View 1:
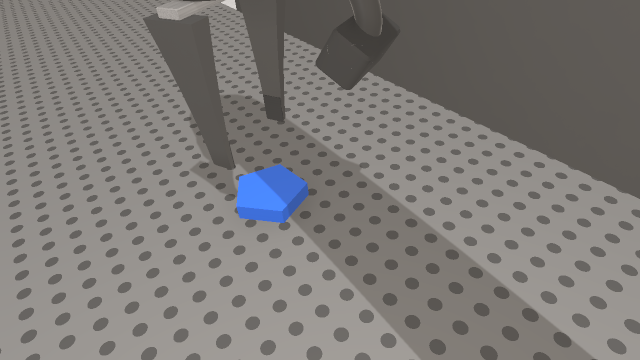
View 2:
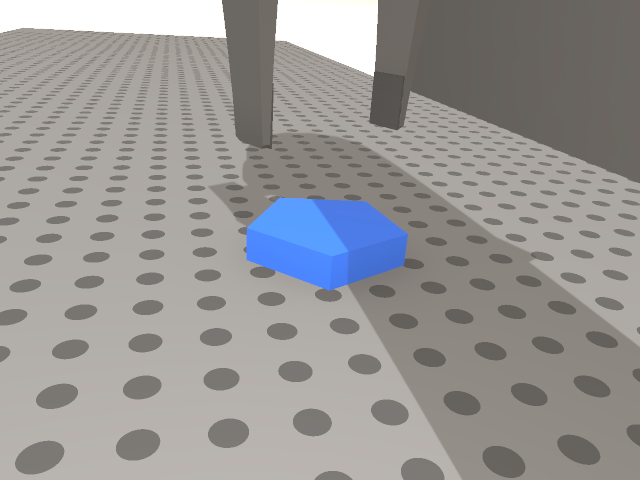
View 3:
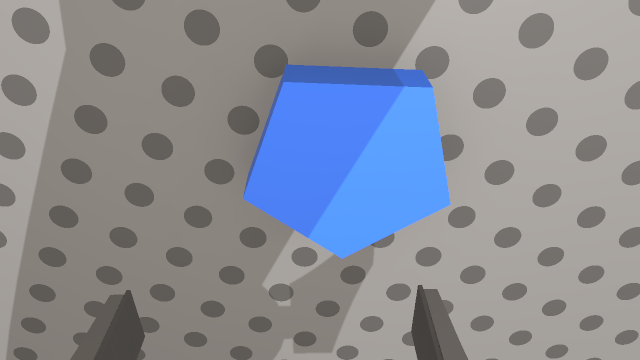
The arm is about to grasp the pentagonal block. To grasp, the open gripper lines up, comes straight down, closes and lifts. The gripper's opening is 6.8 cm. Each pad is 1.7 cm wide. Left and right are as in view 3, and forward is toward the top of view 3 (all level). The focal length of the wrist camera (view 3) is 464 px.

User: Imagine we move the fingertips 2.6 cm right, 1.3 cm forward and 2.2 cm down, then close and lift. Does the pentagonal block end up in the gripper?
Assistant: No
